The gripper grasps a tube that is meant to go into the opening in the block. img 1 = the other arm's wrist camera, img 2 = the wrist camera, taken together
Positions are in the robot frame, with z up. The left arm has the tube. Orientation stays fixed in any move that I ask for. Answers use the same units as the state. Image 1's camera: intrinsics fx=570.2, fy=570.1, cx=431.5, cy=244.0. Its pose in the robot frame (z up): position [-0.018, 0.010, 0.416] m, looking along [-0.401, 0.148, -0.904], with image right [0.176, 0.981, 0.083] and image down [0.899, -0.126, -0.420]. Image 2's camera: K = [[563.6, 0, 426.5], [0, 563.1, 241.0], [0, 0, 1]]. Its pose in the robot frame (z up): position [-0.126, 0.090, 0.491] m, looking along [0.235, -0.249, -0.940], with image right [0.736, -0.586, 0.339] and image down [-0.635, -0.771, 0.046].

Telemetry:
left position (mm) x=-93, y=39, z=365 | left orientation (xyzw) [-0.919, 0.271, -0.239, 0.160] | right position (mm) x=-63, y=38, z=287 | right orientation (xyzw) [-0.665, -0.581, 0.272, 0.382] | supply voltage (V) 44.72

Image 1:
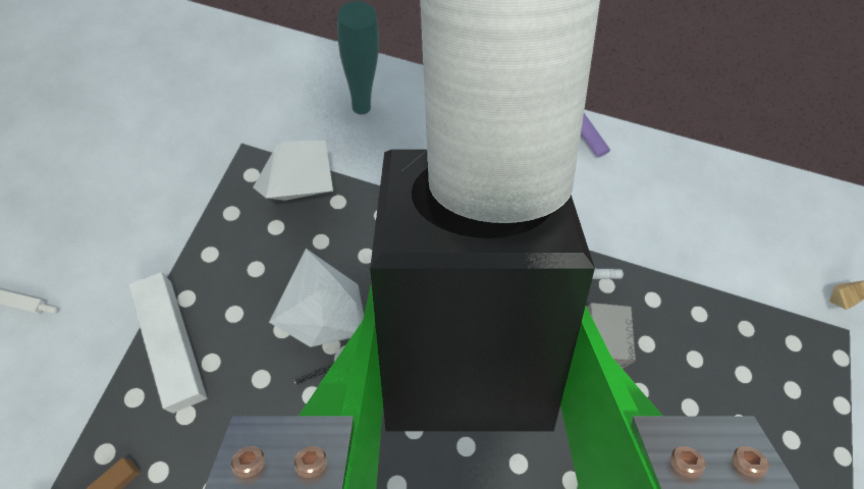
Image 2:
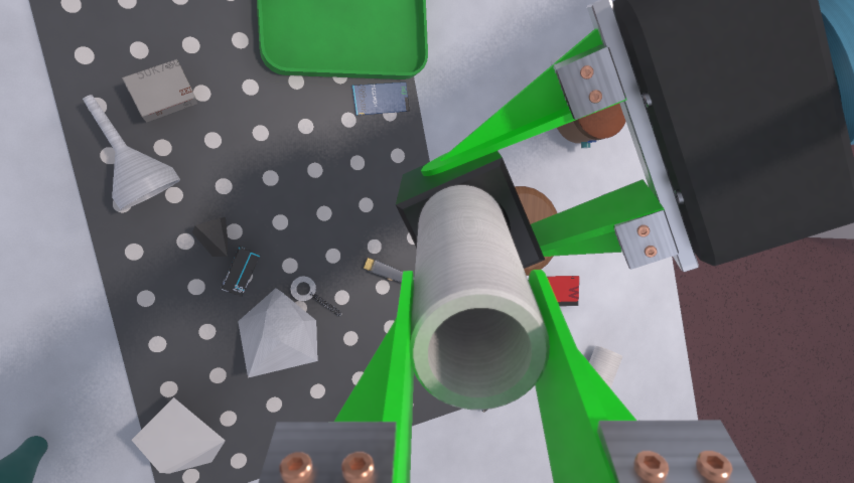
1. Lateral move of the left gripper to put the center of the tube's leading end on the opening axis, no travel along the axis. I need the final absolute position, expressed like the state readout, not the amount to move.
x=-93, y=36, z=365

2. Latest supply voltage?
44.72 V
